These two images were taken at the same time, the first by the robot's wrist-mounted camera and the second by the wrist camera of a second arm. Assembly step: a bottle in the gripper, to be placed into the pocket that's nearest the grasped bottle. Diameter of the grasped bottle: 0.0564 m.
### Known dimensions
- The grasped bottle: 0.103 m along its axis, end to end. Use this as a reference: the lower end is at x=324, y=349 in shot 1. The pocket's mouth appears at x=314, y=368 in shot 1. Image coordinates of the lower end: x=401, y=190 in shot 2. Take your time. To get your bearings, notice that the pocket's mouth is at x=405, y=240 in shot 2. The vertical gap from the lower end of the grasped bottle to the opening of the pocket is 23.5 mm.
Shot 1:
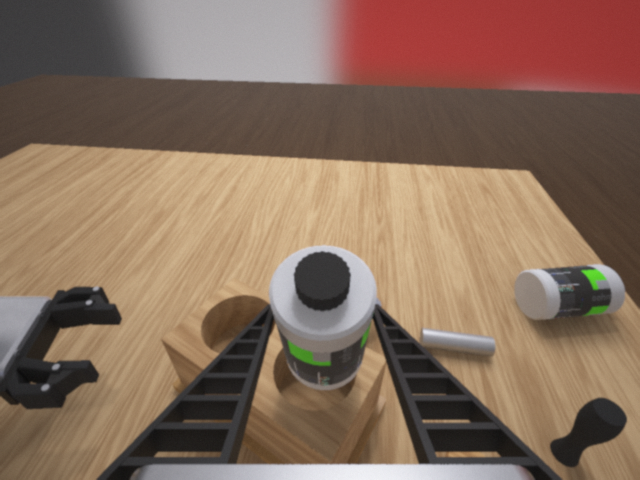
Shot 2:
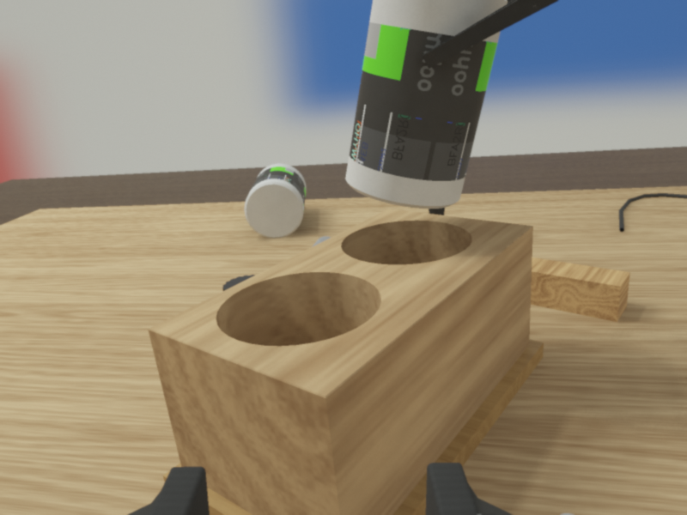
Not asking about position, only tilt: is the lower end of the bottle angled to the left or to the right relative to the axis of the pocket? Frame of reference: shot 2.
Left

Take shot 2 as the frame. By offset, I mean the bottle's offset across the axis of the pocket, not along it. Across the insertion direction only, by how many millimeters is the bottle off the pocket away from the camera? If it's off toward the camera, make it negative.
+7.2 mm

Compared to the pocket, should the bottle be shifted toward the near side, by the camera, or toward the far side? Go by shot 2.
Toward the near side, 7.2 mm.

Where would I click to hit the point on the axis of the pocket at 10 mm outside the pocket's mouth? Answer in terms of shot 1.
x=314, y=360

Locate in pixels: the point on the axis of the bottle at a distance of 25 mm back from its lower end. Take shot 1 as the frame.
x=324, y=336

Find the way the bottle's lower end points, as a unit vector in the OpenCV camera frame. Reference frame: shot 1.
[0.03, 0.63, 0.78]

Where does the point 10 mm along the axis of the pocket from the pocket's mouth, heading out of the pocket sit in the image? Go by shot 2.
x=404, y=220

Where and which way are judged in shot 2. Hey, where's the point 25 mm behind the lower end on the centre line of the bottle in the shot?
x=411, y=139

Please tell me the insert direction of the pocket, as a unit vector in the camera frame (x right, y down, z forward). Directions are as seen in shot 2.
[0.09, 0.93, 0.36]

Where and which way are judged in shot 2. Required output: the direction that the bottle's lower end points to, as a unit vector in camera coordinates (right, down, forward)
[-0.15, 0.91, 0.39]

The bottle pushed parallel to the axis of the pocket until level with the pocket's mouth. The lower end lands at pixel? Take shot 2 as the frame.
x=404, y=235

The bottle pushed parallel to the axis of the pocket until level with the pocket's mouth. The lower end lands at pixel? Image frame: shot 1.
x=324, y=367

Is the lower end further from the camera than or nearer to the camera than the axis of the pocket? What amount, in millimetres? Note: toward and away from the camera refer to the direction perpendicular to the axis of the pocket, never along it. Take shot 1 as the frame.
0.5 mm further
